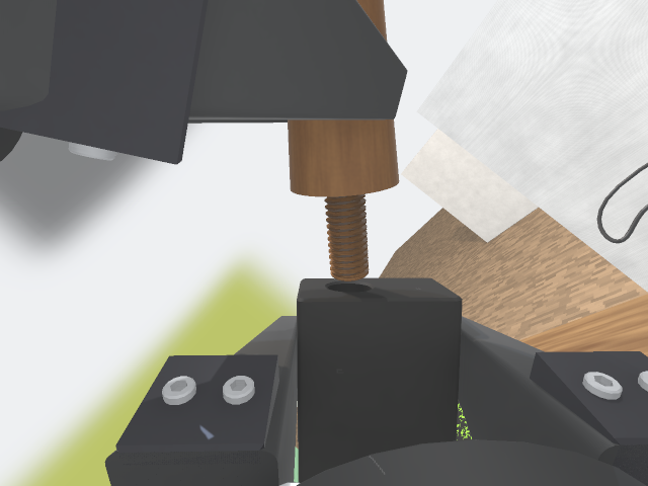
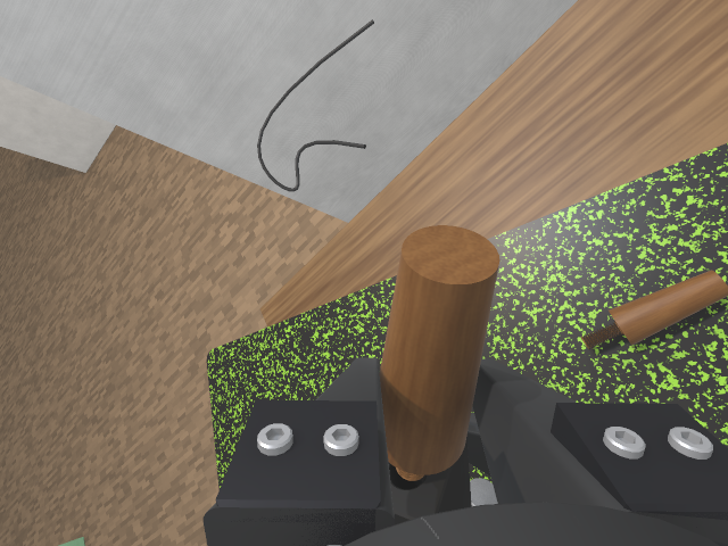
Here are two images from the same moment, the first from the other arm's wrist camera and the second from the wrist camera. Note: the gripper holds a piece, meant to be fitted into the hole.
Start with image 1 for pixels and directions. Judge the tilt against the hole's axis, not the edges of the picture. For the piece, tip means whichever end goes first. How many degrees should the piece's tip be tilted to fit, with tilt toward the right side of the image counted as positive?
-4°
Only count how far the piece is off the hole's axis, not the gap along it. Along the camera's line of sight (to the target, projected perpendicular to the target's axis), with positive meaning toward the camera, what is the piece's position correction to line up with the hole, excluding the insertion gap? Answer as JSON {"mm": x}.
{"mm": -1.9}
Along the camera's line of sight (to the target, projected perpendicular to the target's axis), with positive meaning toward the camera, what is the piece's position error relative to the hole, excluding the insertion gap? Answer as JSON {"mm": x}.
{"mm": 1.9}
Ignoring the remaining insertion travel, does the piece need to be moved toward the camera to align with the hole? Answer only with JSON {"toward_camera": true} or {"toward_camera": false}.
{"toward_camera": false}
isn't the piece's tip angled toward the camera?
no
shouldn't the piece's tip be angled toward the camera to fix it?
yes
